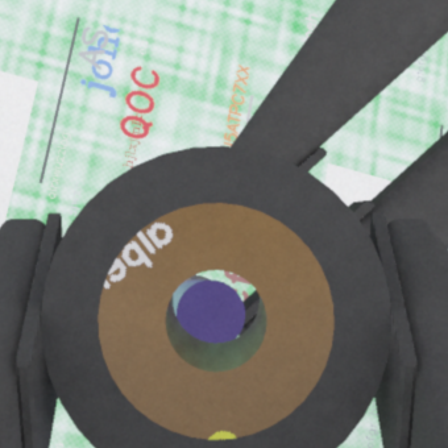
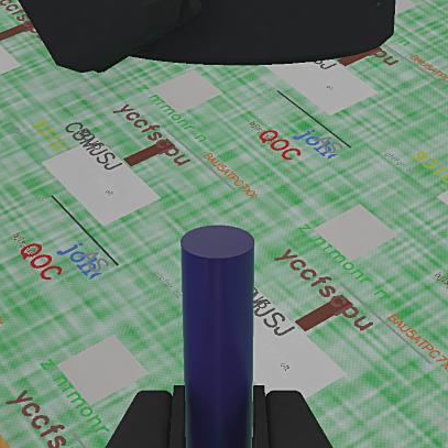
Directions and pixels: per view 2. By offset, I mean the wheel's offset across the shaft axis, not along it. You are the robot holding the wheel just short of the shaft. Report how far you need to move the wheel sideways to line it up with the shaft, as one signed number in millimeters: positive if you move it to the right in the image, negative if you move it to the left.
-3 mm
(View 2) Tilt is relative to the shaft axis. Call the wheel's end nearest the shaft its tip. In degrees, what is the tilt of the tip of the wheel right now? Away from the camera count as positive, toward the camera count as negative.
-7°
